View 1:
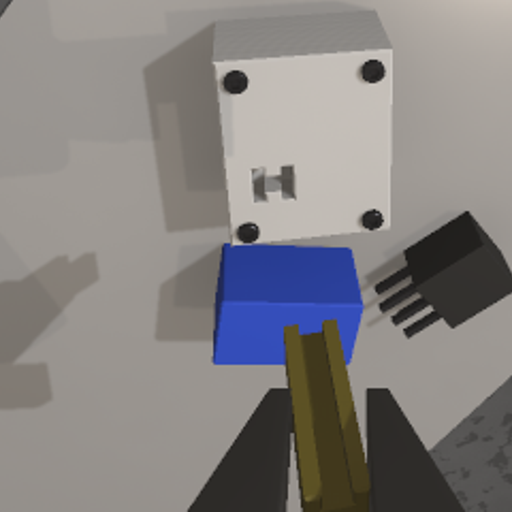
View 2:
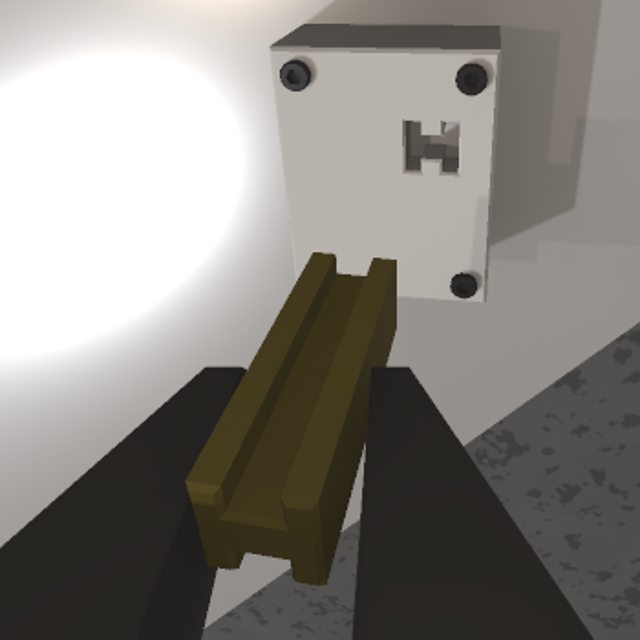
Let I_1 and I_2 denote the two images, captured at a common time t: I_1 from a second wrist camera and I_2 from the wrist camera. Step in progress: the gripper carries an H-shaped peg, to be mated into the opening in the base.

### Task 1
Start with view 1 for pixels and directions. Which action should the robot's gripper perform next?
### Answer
Swing the H-shaped peg's rear end 2.1° left, pivoting on its tip. Move the H-shaped peg 5.4 mm left. Then slide it straight in.
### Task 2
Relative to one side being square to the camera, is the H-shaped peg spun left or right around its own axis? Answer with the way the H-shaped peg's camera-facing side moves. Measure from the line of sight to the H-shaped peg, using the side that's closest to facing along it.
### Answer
Right
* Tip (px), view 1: (310, 340)
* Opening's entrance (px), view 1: (273, 185)
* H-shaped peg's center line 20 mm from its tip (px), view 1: (324, 429)
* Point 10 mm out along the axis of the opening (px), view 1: (274, 209)
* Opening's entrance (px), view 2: (431, 148)
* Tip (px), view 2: (356, 288)
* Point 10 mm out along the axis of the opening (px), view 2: (427, 167)
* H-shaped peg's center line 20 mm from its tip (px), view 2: (311, 401)
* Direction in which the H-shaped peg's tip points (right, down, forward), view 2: [0.17, -0.46, 0.87]
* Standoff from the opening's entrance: 52.0 mm
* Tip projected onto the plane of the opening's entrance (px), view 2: (406, 146)
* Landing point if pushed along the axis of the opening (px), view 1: (292, 184)
